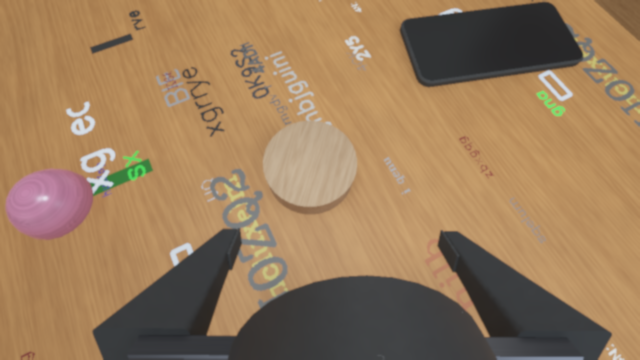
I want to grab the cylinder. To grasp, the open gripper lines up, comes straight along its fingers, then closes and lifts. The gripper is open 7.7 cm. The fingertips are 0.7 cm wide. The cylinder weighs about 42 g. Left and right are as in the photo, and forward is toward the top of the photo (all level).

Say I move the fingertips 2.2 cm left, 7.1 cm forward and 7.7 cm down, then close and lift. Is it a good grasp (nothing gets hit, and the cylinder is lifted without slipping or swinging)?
No

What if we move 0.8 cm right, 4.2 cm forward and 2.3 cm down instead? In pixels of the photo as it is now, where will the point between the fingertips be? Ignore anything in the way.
(350, 161)

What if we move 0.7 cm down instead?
(339, 239)
